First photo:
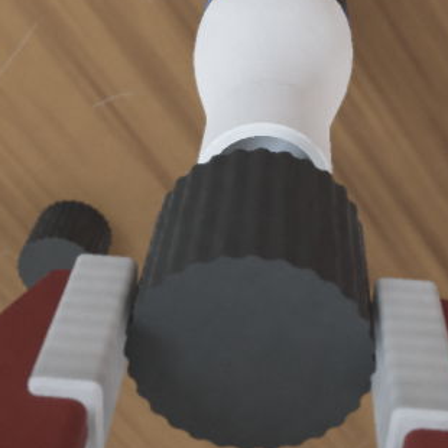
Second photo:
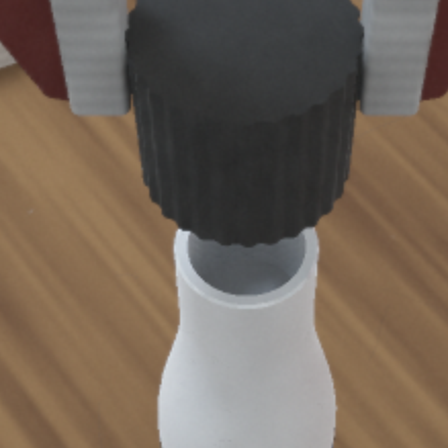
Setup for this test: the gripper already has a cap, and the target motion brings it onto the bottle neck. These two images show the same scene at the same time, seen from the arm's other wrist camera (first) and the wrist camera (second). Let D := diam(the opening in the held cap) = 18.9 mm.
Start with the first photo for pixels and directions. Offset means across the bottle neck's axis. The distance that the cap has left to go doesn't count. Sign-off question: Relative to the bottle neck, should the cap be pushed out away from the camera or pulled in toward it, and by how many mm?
Out away from the camera, 1.4 mm
